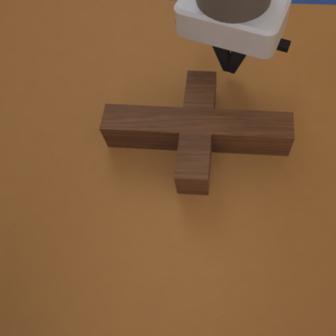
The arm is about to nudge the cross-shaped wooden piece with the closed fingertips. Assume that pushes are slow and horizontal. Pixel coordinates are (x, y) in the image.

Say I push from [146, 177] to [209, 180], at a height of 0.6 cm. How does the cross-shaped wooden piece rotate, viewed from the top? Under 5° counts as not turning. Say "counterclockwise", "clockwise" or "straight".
counterclockwise
